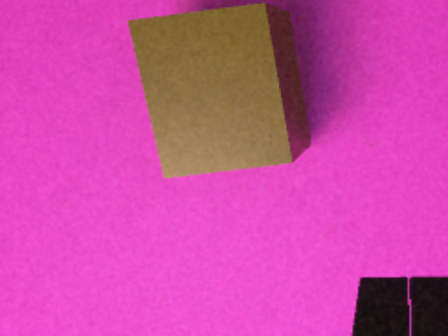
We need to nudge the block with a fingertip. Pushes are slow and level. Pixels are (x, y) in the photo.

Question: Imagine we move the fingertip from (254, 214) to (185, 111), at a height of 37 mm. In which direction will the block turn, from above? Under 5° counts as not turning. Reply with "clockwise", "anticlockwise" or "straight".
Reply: clockwise
